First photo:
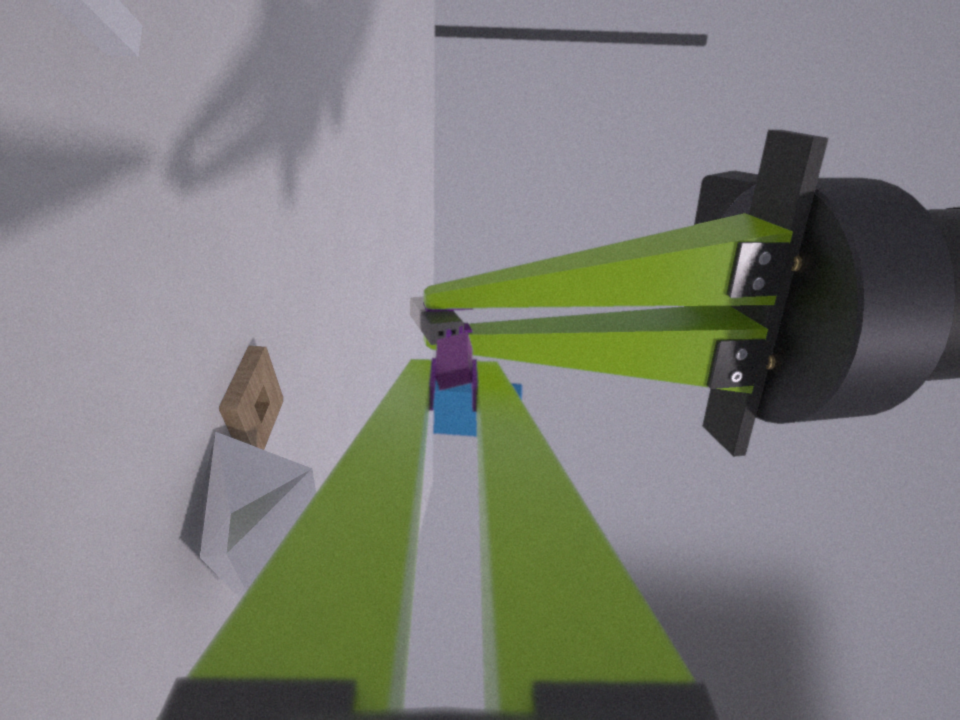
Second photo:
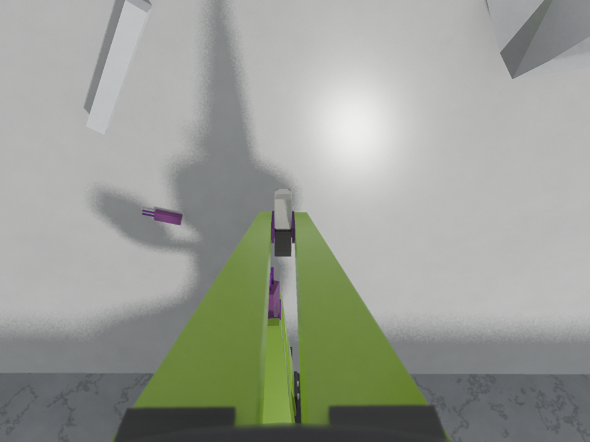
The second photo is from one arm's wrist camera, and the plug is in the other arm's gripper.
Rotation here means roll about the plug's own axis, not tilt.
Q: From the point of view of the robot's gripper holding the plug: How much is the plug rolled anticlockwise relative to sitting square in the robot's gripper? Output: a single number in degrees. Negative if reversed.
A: 17
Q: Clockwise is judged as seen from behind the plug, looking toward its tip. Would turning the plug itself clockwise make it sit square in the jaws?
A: yes
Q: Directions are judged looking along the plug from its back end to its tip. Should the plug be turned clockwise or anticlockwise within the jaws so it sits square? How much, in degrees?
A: 17° clockwise
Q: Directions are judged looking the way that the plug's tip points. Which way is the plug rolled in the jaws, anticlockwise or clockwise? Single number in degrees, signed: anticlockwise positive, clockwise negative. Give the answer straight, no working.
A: 17
